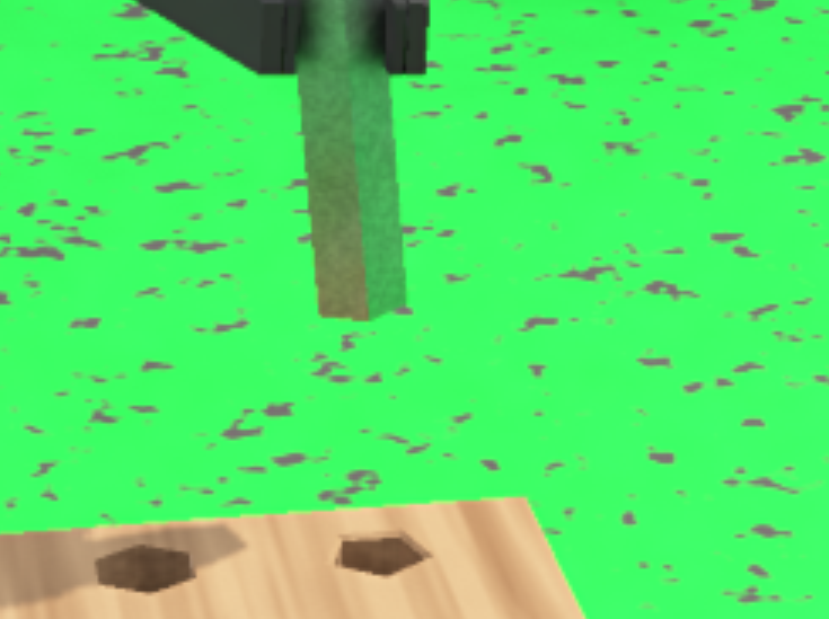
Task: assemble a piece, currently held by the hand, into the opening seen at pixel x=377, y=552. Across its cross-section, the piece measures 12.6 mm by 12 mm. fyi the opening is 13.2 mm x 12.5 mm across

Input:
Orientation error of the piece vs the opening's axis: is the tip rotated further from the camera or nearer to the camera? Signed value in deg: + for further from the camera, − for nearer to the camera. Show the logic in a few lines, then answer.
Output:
If it were straight, the piece would be seen about 68° from end-on
It's seen about 68° from end-on
Its upper end leans 68 - 68 = 0°
Answer: 0
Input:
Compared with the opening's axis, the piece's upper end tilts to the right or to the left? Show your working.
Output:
Tip at [360, 304]
30 mm back along its center line: [343, 100]
If it were straight, that would be at [360, 99]
The difference has a component of 17.1 px to the left
At about 7.4 px/mm, that's 17.1 / 7.4 = 2.3 mm
Its upper end leans asin(2.3 / 30) = 4° that way, so its tip points to the right
Answer: Left
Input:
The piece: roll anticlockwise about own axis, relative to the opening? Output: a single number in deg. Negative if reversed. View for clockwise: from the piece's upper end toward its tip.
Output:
1
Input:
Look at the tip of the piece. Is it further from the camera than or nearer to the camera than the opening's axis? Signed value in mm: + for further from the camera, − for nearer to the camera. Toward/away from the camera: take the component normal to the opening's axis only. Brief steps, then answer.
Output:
Tip at [360, 304], opening at [377, 552]
Gap along the axis ≈ 32.1 mm
Pushed straight in, it lands at [360, 515]
Its miss has a component of 37.0 px further from the camera
Scale that way ≈ 3.13 px/mm
Offset = 37.0 / 3.13 = 11.8 mm
Answer: 11.8
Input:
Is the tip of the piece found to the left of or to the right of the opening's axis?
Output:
Left
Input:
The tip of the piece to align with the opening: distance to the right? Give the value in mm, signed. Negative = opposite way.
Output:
2.3
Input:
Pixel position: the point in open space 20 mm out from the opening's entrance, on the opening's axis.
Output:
[377, 419]
